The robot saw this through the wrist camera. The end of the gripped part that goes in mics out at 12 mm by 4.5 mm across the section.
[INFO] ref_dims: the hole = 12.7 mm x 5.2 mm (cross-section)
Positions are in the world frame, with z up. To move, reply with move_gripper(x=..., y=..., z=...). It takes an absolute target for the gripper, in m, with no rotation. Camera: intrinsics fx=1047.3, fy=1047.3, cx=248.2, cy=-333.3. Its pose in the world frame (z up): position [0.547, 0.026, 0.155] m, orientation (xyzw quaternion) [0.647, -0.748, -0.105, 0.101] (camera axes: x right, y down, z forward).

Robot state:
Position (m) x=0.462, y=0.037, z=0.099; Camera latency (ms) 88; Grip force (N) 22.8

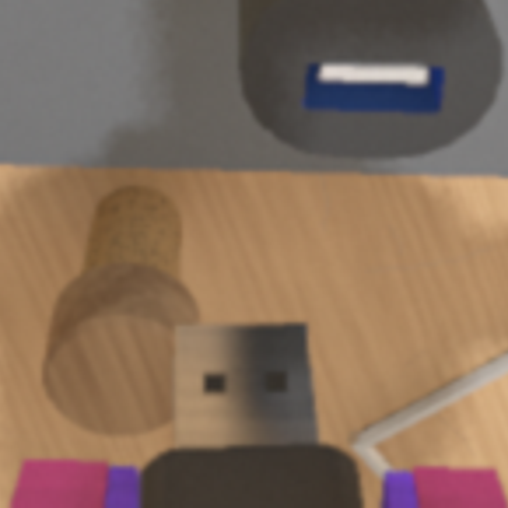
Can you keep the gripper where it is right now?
move_gripper(x=0.462, y=0.037, z=0.099)
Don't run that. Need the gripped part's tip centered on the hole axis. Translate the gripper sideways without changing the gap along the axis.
move_gripper(x=0.482, y=0.022, z=0.099)
